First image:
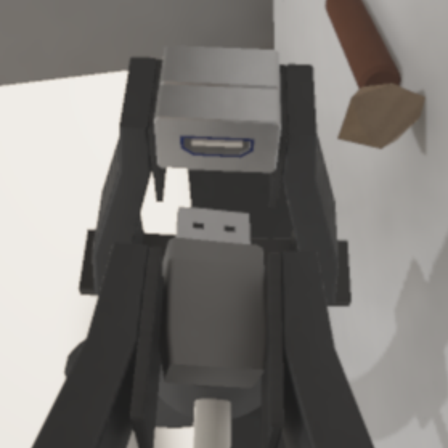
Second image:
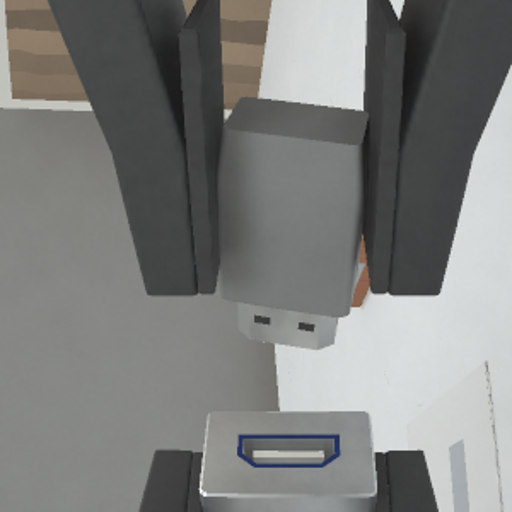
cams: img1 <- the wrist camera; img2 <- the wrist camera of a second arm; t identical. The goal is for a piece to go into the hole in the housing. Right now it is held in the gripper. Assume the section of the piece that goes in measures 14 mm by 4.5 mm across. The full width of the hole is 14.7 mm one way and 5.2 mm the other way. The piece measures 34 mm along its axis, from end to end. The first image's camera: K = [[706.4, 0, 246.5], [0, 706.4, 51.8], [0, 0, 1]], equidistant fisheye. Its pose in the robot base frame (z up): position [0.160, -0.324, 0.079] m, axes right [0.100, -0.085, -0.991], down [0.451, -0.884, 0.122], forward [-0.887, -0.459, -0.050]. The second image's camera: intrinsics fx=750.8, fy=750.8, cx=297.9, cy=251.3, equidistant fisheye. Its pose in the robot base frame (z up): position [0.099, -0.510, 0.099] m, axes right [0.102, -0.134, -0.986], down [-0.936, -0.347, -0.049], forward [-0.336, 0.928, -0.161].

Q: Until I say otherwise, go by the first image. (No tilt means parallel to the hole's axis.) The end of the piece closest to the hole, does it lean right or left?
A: It leans left.
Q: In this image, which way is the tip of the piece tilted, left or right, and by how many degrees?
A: Left, 3 degrees
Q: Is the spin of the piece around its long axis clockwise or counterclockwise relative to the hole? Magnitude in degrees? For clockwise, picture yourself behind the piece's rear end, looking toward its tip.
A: 10° clockwise
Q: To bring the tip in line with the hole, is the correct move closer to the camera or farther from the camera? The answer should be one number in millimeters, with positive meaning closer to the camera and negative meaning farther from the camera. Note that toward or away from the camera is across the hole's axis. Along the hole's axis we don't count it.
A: -4.2
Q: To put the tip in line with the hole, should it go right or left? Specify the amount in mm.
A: 0.3 mm right
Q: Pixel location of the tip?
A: (211, 215)
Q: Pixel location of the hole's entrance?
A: (217, 147)
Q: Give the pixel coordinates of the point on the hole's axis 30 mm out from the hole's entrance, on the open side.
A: (210, 264)
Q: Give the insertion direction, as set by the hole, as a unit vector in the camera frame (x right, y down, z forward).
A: [0.01, -0.68, 0.73]
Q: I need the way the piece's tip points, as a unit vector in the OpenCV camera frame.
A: [-0.03, -0.68, 0.73]
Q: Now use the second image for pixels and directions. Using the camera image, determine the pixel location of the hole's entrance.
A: (288, 451)
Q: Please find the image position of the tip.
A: (286, 335)
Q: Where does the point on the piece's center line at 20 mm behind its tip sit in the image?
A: (292, 219)
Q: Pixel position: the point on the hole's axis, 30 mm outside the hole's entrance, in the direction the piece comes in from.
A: (286, 307)
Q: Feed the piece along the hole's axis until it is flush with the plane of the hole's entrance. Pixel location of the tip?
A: (287, 431)
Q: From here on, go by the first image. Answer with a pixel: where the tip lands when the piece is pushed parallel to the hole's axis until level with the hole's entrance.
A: (216, 134)
